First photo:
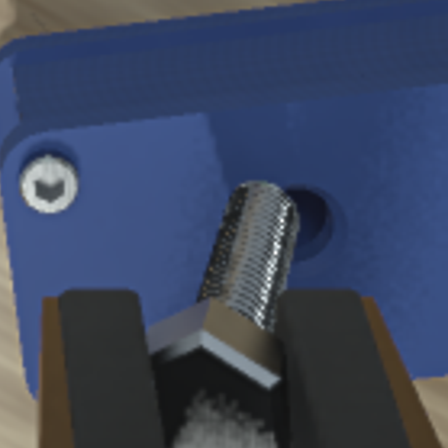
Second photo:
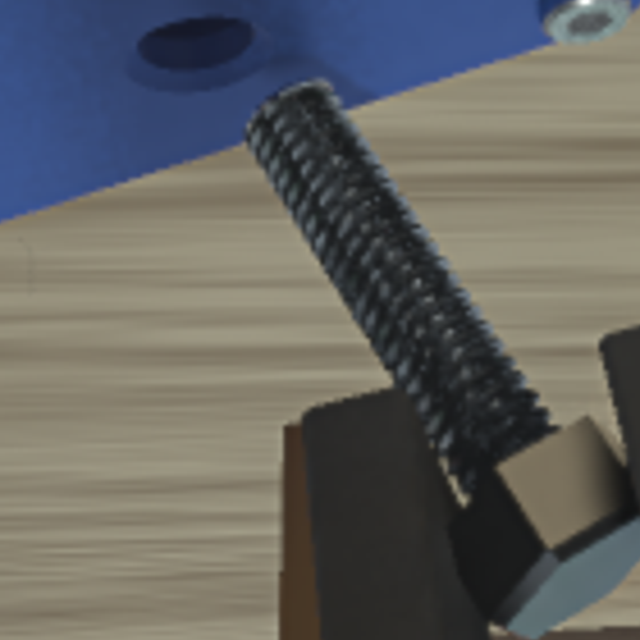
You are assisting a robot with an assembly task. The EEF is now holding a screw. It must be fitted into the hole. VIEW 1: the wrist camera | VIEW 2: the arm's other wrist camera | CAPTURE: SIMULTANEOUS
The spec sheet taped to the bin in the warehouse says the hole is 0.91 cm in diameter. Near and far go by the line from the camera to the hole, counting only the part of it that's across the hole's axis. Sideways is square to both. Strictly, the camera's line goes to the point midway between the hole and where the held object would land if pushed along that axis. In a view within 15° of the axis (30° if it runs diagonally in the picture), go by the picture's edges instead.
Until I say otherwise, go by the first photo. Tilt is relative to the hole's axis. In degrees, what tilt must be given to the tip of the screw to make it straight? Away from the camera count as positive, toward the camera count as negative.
-12°
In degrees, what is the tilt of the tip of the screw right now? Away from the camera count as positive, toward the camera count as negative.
+12°
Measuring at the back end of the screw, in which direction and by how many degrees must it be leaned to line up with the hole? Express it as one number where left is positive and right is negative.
-19°
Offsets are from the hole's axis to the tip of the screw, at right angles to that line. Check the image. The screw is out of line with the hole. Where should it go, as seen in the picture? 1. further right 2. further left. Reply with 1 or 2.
1
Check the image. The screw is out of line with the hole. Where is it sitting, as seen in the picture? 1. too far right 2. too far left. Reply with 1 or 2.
2
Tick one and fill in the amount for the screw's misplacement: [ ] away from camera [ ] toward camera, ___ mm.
Toward camera, 6.2 mm
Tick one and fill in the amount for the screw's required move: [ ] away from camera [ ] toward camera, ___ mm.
Away from camera, 6.2 mm
